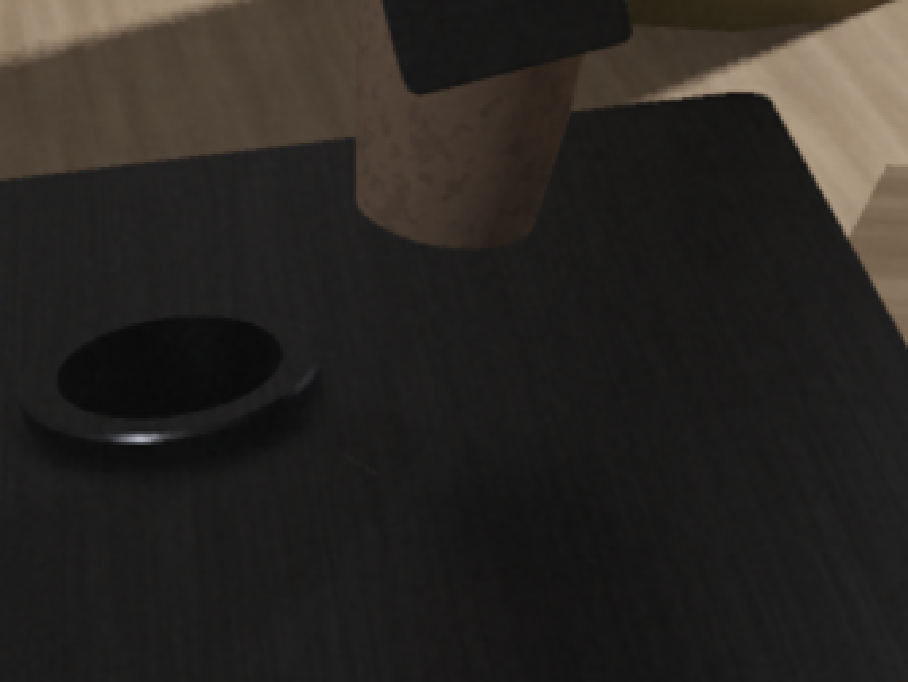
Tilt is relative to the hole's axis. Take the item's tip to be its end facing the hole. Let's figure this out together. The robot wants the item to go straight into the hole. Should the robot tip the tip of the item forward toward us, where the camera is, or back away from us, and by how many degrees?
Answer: Forward toward us, 3.6 degrees.
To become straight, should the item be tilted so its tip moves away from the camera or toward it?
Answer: It should be tilted so its tip moves toward the camera.
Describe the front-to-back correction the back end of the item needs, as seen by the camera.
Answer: Leaning away from the camera
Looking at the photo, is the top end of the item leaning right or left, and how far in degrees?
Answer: Right, 13.4°
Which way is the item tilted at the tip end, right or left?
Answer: Left
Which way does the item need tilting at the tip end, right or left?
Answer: Right
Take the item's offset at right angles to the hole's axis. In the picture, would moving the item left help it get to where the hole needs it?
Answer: Yes
